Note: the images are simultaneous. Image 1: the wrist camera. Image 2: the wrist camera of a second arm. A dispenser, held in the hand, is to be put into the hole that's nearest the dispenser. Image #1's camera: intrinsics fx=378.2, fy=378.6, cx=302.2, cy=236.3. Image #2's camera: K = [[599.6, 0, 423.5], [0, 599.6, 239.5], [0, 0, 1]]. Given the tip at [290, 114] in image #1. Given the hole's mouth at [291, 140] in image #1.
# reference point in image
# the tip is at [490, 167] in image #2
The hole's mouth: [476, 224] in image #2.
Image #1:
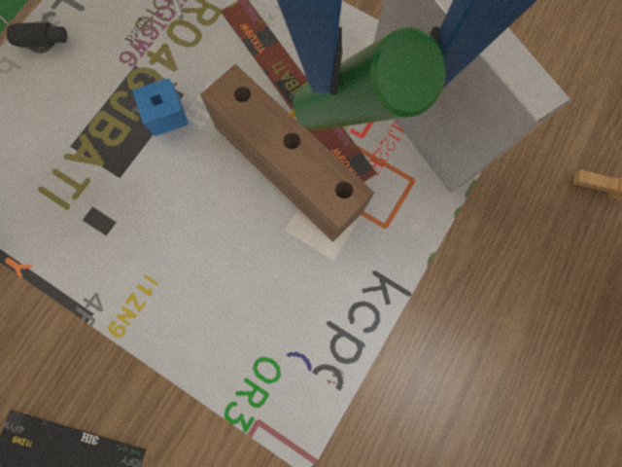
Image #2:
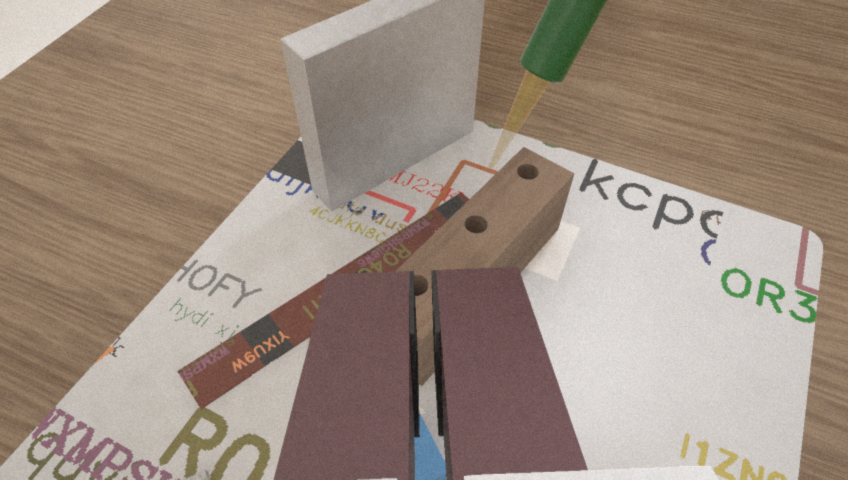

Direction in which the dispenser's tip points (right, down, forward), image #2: [-0.38, 0.77, 0.51]
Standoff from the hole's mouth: 35 mm
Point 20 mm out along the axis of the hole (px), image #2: [479, 193]
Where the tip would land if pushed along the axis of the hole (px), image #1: [292, 146]
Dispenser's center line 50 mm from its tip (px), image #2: [553, 47]

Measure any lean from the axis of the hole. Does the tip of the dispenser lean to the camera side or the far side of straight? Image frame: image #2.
It leans to the camera side, by 21.8°.

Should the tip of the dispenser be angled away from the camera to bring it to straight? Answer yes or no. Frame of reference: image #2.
yes
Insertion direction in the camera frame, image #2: [0.00, 0.61, 0.79]
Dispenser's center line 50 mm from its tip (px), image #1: [322, 103]

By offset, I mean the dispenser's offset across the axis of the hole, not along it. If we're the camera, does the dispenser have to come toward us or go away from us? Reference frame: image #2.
toward us

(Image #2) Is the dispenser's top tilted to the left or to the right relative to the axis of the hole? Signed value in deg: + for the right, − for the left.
19.1

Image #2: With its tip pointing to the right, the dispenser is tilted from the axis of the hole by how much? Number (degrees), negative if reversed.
-19.1
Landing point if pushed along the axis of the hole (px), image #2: [483, 223]
